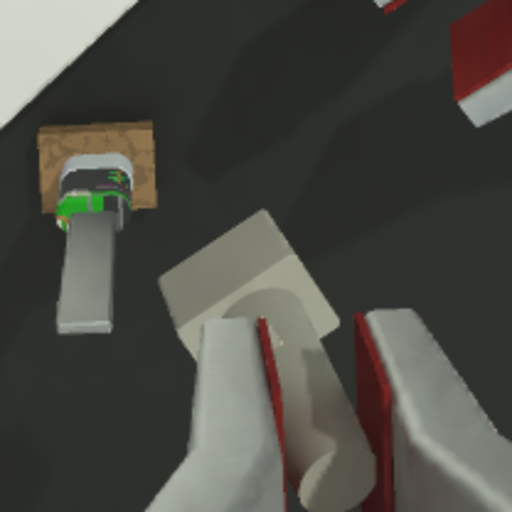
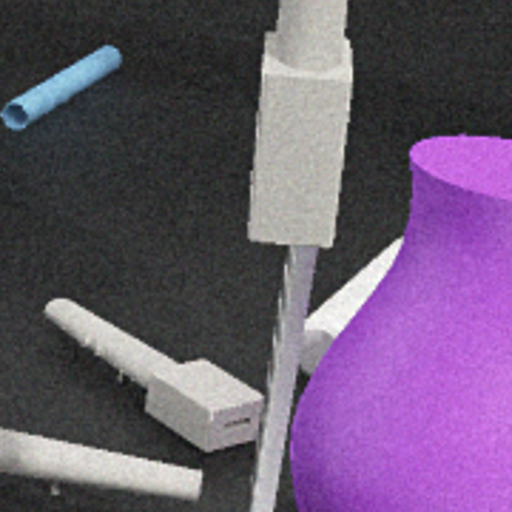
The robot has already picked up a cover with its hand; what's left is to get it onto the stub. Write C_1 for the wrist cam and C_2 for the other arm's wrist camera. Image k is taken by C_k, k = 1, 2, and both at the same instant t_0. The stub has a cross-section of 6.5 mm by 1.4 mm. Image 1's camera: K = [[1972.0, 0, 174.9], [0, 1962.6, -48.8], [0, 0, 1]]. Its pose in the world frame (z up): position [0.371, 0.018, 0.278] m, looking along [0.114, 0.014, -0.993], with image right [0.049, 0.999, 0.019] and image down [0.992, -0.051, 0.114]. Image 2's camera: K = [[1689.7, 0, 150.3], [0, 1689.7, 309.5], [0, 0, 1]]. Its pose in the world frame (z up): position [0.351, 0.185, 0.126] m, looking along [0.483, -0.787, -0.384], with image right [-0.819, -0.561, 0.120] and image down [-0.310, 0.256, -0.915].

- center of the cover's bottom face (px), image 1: [232, 276]
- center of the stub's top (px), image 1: [83, 328]
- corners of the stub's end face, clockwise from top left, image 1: [54, 324], [111, 321], [112, 333], [55, 336]
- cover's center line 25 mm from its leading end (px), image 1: [268, 345]
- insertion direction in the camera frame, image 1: [-0.02, -0.11, 0.99]
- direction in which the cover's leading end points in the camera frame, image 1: [-0.11, -0.11, 0.99]
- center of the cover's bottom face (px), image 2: [289, 219]
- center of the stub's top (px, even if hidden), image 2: [310, 201]
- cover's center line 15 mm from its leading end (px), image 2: [303, 91]
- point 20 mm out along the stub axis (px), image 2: [337, 41]
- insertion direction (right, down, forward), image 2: [-0.12, 0.92, 0.38]
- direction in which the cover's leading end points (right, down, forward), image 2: [-0.06, 0.89, 0.46]
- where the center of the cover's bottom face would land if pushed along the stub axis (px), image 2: [285, 248]
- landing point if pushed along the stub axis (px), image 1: [230, 267]
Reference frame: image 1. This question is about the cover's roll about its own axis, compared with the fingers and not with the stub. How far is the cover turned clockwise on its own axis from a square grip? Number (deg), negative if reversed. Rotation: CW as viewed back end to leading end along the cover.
-30
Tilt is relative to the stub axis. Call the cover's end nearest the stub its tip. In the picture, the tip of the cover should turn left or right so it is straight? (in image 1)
right
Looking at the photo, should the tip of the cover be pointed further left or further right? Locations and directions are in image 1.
It should be pointed further right.
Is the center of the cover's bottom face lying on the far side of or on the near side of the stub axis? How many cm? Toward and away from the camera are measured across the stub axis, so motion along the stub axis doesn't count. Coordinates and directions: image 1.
0.65 cm to the near side
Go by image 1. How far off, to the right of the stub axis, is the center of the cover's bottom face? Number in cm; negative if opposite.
1.69
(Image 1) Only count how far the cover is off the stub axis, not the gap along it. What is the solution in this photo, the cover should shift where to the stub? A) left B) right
A
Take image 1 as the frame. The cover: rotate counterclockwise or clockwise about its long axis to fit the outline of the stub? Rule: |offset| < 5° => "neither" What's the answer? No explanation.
clockwise
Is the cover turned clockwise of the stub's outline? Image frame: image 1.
No.
